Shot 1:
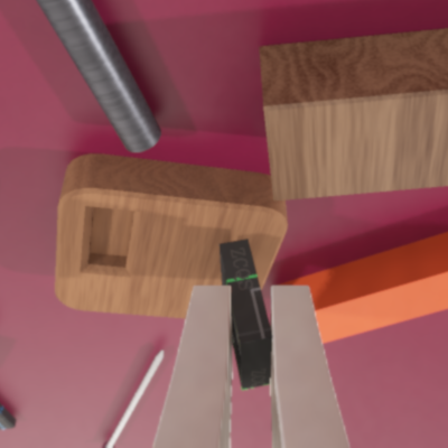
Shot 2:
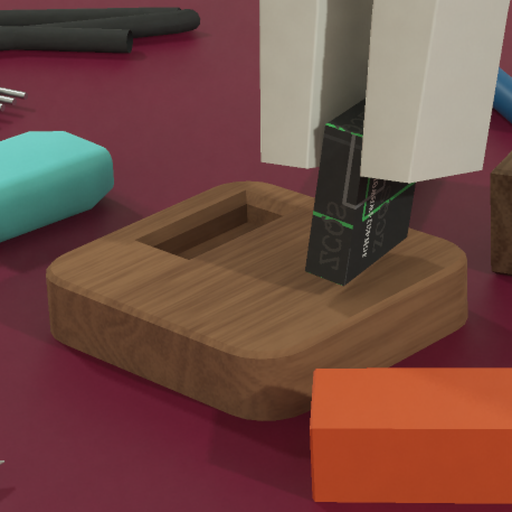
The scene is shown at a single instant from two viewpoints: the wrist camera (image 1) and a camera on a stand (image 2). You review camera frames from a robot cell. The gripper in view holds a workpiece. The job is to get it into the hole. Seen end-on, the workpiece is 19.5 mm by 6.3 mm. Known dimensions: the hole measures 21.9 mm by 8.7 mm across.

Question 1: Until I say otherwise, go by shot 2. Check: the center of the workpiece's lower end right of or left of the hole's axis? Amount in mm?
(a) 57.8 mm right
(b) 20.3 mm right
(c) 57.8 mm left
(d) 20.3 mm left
b
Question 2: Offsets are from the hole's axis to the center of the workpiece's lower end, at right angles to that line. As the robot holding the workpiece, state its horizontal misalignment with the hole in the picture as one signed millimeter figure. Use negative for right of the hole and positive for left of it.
-20.3 mm
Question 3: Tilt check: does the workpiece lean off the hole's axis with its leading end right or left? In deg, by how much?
9 deg left
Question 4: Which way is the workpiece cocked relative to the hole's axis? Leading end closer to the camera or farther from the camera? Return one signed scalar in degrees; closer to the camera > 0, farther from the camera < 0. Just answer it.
-4
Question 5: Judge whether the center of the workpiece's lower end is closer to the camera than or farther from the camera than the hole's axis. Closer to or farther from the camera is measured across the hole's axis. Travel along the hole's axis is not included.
Closer
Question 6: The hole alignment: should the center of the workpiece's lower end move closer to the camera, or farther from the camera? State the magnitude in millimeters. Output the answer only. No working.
19.4 mm farther
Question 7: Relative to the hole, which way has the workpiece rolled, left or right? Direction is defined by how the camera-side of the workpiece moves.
Right
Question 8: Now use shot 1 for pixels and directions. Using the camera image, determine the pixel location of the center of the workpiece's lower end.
(234, 267)
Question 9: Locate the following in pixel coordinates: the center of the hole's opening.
(109, 243)
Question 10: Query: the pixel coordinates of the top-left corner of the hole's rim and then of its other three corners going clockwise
(92, 211), (134, 215), (125, 273), (86, 269)
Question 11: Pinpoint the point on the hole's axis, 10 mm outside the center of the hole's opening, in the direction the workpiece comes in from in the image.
(103, 283)
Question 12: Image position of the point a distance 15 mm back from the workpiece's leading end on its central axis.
(248, 326)
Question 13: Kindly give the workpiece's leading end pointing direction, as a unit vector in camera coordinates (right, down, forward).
[-0.21, -0.66, 0.73]
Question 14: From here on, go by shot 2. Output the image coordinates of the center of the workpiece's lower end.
(356, 254)
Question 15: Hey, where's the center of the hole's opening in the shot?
(218, 223)
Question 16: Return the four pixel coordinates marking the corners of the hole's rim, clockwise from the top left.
(148, 239), (246, 195), (287, 208), (188, 254)
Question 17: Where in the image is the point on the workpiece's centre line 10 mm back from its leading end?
(365, 193)
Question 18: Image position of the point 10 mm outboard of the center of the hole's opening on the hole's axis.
(215, 163)
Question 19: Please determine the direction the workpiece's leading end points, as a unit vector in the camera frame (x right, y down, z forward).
[-0.06, 0.90, 0.43]
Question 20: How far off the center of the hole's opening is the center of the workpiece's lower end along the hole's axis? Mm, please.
2.8 mm
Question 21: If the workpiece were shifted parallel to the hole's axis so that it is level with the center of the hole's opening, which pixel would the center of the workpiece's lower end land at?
(357, 272)
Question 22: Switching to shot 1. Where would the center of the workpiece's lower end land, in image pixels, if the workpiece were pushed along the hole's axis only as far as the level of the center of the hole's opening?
(234, 256)
